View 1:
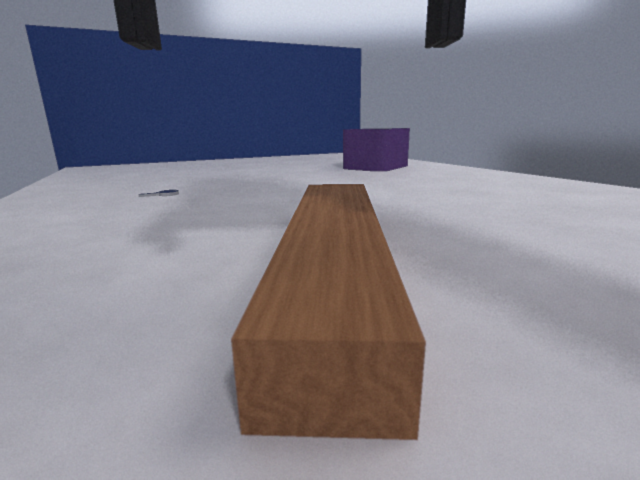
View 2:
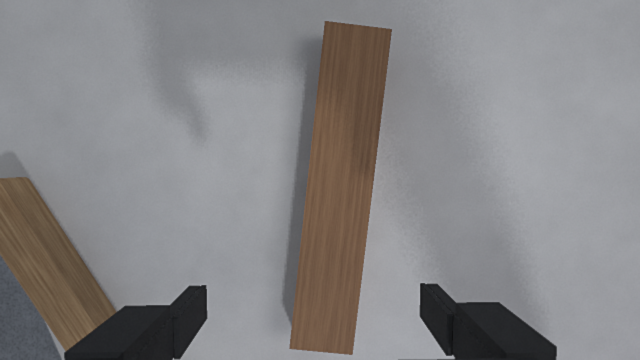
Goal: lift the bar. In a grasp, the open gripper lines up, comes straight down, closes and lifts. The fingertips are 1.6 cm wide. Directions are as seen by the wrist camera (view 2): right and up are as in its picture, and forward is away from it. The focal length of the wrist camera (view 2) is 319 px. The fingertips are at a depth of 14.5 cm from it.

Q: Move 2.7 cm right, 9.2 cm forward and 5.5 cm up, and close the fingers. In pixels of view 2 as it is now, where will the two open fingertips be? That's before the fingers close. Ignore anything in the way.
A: (287, 179) and (417, 179)

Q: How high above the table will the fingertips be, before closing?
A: 0.6 cm

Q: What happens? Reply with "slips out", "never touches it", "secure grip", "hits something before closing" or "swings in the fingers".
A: secure grip
